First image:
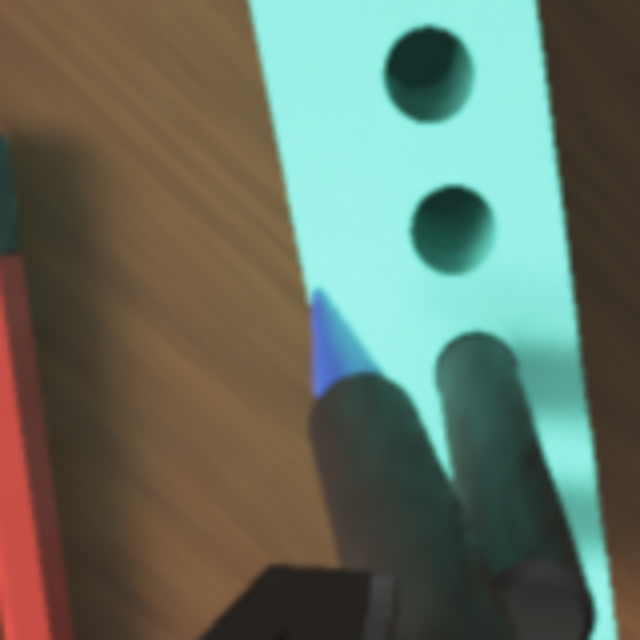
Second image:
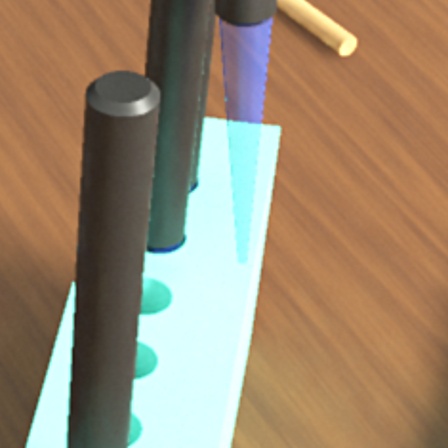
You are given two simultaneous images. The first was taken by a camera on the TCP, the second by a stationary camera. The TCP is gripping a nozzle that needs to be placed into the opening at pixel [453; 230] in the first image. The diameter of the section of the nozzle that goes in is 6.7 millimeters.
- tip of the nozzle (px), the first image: [319, 293]
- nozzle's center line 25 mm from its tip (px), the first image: [345, 369]
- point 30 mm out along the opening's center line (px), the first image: [471, 293]
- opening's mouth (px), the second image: [143, 295]
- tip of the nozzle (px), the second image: [242, 261]
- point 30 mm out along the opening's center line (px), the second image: [158, 125]
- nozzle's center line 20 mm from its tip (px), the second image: [243, 140]
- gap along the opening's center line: 7 mm
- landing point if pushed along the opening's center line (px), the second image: [237, 298]
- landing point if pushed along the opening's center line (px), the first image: [321, 279]
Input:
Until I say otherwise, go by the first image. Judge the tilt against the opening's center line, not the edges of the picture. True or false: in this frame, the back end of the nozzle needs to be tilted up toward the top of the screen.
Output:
True
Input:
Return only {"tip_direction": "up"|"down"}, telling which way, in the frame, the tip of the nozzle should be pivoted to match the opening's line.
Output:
{"tip_direction": "down"}
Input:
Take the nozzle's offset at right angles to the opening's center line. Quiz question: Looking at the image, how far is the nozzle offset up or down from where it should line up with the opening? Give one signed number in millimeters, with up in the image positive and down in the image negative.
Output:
-4 mm
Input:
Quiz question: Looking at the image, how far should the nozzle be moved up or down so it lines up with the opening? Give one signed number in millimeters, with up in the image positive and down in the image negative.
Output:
+4 mm
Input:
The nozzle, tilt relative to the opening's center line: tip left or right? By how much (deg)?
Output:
6.1° left
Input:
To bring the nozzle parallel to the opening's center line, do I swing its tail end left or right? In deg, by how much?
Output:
6.1° left
